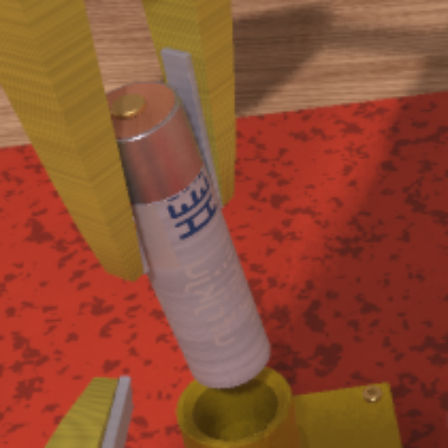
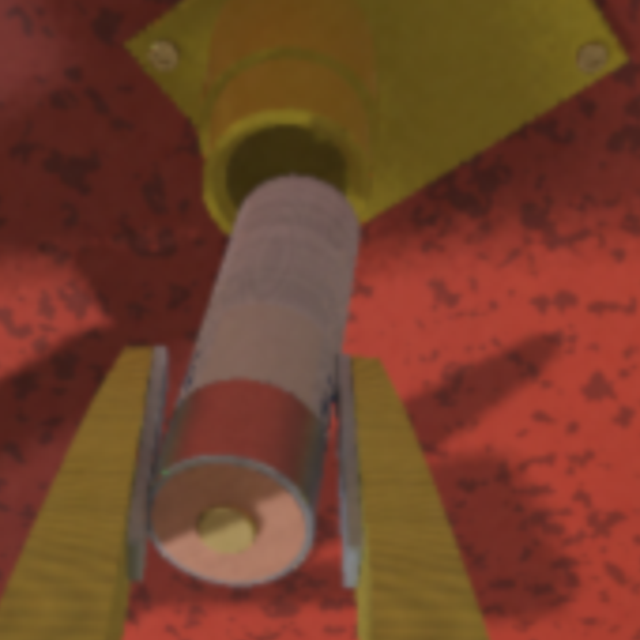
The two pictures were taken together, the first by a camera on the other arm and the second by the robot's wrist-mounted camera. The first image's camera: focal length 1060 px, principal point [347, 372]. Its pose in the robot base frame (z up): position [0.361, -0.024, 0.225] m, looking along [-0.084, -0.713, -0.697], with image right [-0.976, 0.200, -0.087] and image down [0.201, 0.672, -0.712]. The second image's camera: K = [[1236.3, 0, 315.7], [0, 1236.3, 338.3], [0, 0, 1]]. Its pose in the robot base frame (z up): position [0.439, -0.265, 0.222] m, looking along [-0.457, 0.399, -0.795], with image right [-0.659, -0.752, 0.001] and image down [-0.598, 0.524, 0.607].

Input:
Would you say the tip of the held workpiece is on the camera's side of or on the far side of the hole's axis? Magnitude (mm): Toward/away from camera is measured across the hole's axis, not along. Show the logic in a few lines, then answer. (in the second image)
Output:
The second image: leading end at [298, 230], hole at [287, 186]
The first image: leading end at [230, 358], hole at [233, 402]
Let g be the gap along the axis, d the offset away from the second image's camera, and s the offset to the right in the second image
s ≈ 1.9 mm
In the second image it looks 6.4 mm out along the axis: 0.51 g + 0.86 d - 0.01 s = 6.4
In the first image it looks 9.6 mm out along the axis: 0.71 g - 0.5 d + 0.49 s = 9.6
Solving: g = 12.3 mm, d = 0.2 mm
Final answer: 0.2 mm to the far side

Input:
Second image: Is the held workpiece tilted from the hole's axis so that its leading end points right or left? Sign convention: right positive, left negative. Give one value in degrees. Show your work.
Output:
Leading end at [298, 230]
50 mm back along its center line: [248, 437]
If it were straight, that would be at [294, 460]
The difference has a component of 45.6 px left
At about 8.61 px/mm, that's 45.6 / 8.61 = 5.3 mm
Its tail end leans asin(5.3 / 50) = 6° that way, so its leading end points right
Final answer: 6

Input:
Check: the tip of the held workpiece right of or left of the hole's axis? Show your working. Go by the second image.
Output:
Leading end at [298, 230], hole at [287, 186]
Gap along the axis ≈ 12.4 mm
Pushed straight in, it lands at [299, 187]
Its miss has a component of 12.0 px right
Scale that way ≈ 6.37 px/mm
Offset = 12.0 / 6.37 = 1.9 mm
Final answer: right

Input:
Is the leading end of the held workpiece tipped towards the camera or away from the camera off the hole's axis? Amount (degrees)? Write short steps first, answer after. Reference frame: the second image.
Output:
If it were straight, the held workpiece would be seen about 32° from end-on
It's seen about 29° from end-on
Its tail end leans 32 - 29 = 3° towards the camera, so its leading end points away from the camera
Final answer: 3 degrees away
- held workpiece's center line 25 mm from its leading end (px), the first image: [196, 275]
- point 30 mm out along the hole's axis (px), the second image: [283, 297]
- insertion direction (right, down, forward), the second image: [0.00, -0.61, 0.79]
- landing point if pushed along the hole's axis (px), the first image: [239, 397]

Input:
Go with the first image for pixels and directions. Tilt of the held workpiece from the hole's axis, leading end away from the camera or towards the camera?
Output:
away
